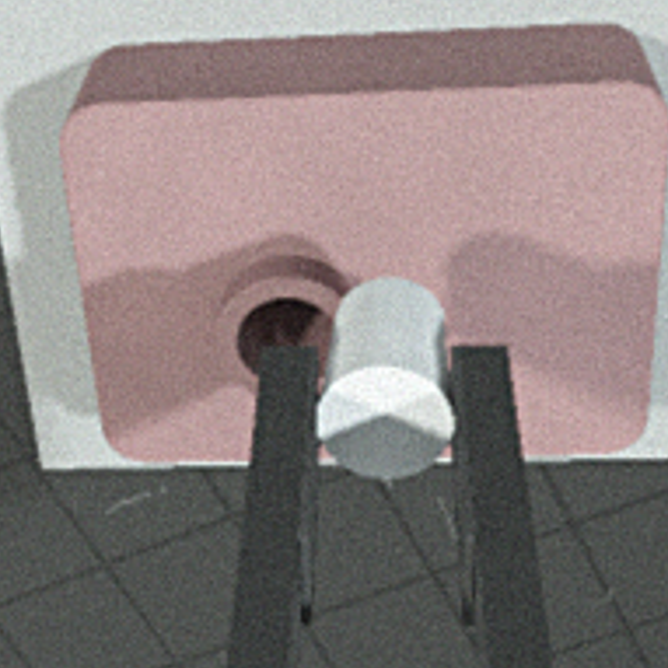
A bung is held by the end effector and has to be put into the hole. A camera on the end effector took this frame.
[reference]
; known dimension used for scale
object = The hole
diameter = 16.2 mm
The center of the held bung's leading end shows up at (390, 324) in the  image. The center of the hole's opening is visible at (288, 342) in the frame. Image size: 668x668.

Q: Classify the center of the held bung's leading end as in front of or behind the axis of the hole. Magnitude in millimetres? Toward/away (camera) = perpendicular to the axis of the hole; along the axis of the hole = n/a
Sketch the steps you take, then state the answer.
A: Leading end at (390, 324), hole at (288, 342)
Gap along the axis ≈ 19.8 mm
Pushed straight in, it lands at (389, 256)
Its miss has a component of 91.0 px toward the viewer
Scale that way ≈ 5.77 px/mm
Offset = 91.0 / 5.77 = 15.8 mm
=> 15.8 mm in front

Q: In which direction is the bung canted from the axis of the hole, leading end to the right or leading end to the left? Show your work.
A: Leading end at (390, 324)
20 mm back along its center line: (385, 408)
If it were straight, that would be at (390, 406)
The difference has a component of 5.6 px to the left
At about 7.99 px/mm, that's 5.6 / 7.99 = 0.7 mm
Its back end leans asin(0.7 / 20) = 2° that way, so its leading end points to the right
=> right
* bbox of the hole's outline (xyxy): [235, 297, 340, 386]
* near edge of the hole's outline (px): (289, 297)
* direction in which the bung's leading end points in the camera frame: [0.11, -0.55, 0.83]
